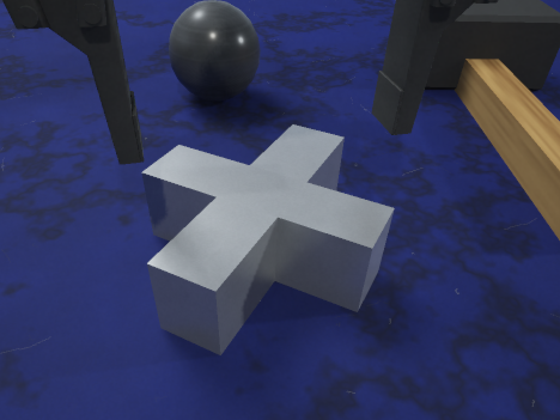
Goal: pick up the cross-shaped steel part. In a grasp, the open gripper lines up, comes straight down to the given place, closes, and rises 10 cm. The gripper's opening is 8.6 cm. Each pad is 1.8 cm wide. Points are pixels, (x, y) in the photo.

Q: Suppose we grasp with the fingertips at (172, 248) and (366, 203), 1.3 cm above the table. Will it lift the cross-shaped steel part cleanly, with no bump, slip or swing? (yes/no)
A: yes
